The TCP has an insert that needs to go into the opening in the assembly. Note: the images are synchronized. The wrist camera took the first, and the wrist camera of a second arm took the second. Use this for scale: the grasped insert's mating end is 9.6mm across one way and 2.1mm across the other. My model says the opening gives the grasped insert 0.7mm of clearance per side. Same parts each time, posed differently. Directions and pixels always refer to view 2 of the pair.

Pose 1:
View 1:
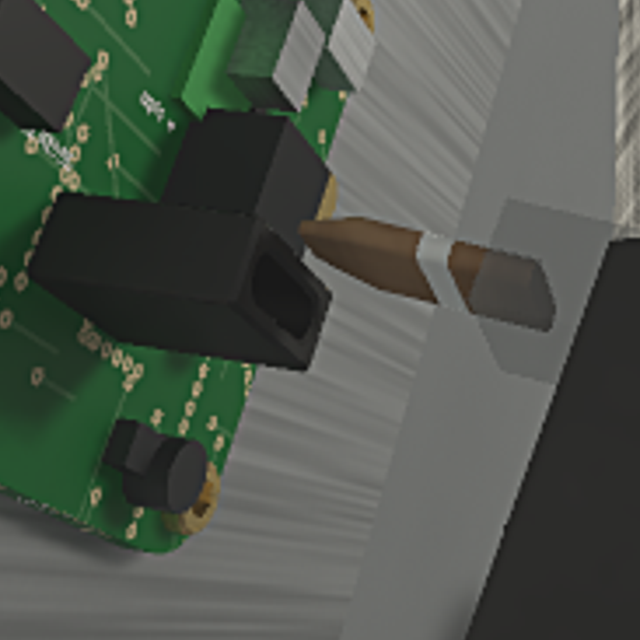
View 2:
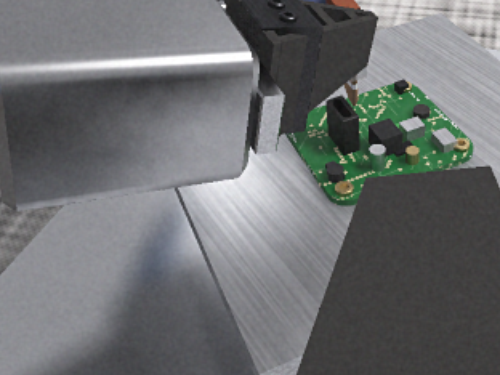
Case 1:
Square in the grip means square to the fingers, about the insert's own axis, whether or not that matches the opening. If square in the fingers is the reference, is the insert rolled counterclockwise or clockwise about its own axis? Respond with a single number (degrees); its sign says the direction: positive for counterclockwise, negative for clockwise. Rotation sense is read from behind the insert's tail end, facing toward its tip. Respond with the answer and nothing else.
-3.0

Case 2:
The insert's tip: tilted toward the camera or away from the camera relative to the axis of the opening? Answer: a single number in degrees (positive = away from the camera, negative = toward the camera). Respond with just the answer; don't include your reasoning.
5.6

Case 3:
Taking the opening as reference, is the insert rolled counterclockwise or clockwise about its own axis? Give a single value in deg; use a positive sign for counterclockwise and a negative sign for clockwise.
-2.8

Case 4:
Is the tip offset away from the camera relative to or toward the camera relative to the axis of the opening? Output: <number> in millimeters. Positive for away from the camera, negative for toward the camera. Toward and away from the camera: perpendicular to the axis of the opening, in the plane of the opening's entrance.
2

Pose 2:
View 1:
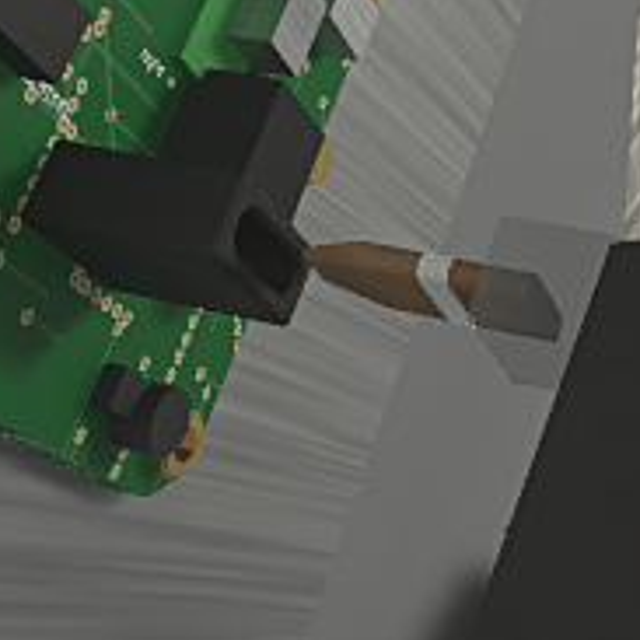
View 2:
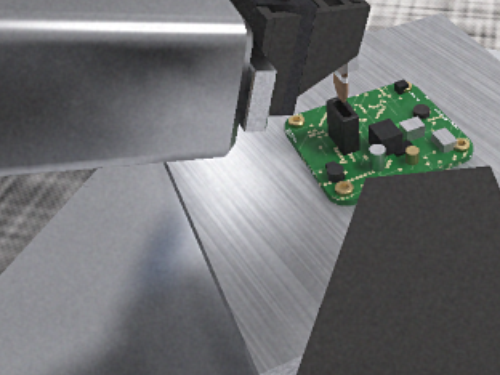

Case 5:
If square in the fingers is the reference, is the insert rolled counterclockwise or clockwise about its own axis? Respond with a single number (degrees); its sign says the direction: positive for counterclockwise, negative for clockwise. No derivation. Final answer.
0.0

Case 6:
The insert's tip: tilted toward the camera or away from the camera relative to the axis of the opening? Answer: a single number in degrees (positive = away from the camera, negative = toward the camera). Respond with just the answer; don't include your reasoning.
0.0

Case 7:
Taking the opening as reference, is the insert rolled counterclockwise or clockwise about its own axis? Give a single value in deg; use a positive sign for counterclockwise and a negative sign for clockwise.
0.0

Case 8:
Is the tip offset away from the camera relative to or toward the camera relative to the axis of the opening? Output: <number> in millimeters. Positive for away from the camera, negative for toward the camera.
0

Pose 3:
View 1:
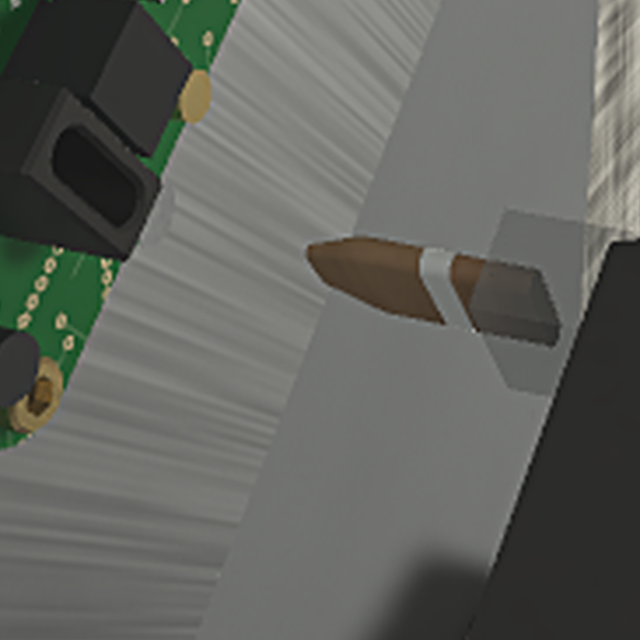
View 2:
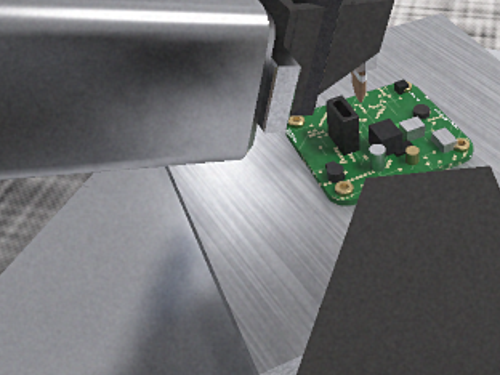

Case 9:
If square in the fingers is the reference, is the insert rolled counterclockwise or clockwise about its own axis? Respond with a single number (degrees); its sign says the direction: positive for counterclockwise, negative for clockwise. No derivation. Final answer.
-6.1

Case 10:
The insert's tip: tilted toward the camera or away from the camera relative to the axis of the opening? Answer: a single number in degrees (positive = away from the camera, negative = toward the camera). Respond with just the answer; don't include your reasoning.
0.0

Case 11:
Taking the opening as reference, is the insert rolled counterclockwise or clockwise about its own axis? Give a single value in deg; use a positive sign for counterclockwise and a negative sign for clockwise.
-6.1

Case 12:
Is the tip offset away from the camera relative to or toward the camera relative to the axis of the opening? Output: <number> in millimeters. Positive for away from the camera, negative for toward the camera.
-10
